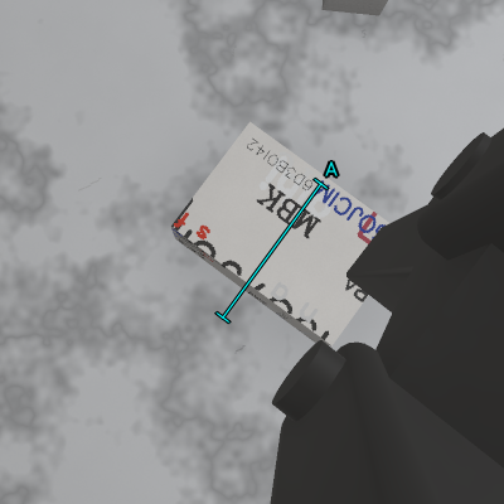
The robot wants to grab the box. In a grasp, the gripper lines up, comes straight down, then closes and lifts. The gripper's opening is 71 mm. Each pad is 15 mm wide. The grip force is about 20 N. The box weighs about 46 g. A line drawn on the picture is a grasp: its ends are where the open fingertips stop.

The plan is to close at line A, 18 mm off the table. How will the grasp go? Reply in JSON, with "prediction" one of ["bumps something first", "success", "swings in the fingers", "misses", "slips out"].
{"prediction": "success"}
